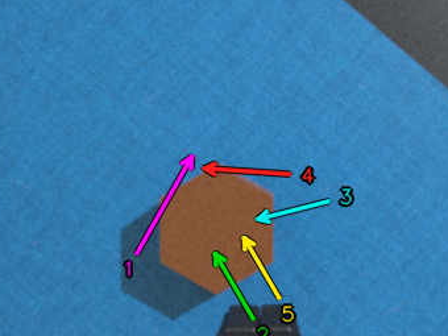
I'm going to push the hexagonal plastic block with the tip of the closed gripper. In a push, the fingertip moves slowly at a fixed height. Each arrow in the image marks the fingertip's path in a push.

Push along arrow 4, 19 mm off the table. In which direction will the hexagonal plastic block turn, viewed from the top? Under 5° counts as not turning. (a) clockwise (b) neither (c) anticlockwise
c
